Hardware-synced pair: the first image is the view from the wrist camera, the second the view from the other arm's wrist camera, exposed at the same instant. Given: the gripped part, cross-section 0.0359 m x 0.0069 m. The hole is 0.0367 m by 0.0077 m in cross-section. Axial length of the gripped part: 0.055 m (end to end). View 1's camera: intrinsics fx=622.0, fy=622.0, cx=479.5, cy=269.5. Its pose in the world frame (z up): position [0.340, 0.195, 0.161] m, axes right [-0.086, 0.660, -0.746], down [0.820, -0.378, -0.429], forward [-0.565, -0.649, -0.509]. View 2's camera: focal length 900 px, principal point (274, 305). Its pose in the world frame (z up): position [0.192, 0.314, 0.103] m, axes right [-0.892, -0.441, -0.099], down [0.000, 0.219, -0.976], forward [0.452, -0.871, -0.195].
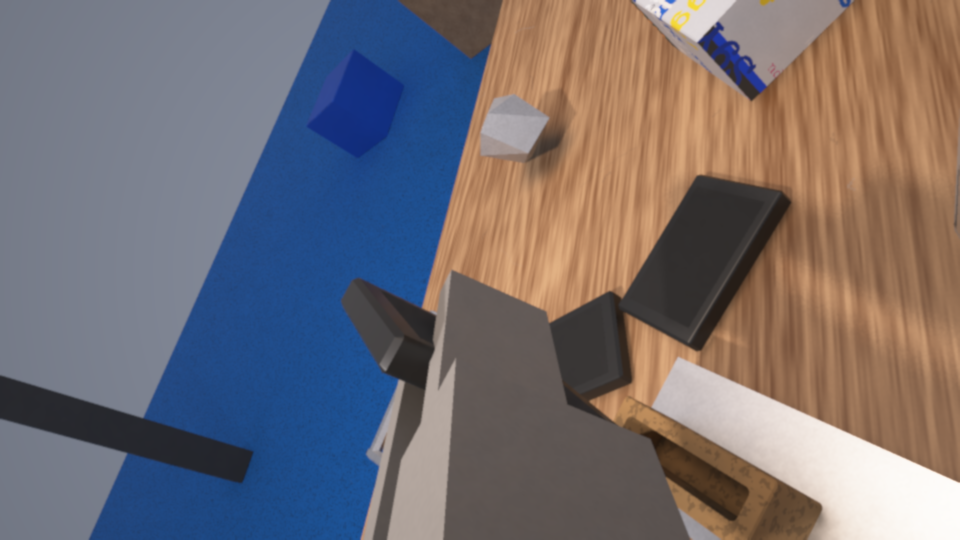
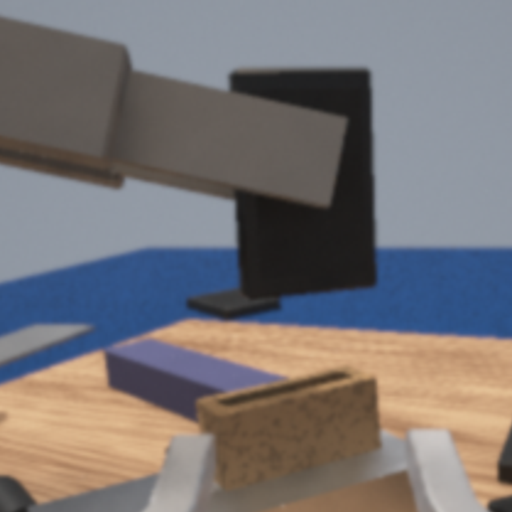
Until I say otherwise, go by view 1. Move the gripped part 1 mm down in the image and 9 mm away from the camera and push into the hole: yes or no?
No. That move goes the wrong way. Tilt the gripped part's tail end 4.0 deg towards the camera, pivoting on its tip. Roll it 4.2 deg counterclockwise, as seen from its tail end. Move the gripped part 1 mm down in the image and 9 mm towards the camera. Then push it straight in.
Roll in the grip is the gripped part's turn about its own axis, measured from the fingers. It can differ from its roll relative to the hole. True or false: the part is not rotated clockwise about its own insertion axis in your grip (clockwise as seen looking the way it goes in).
True
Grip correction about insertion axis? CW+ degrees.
+15.5°
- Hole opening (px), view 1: (675, 463)
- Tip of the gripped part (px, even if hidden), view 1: (582, 415)
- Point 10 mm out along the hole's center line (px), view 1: (648, 450)
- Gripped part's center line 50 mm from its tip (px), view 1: (389, 327)
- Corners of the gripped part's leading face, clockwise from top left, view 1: (551, 375), (634, 444), (622, 465), (541, 392)
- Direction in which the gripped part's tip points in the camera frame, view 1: [0.78, 0.43, 0.45]
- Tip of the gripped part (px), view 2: (309, 292)
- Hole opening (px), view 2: (287, 388)
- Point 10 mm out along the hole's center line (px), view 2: (283, 350)
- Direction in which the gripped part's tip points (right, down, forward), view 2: [0.05, 0.99, 0.15]
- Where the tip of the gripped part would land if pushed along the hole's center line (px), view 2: (317, 380)
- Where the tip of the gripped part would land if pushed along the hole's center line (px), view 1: (647, 445)
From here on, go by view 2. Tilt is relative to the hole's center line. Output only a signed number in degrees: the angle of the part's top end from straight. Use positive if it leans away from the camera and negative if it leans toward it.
2.6
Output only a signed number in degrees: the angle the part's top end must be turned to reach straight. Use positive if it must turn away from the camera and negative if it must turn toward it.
-2.6
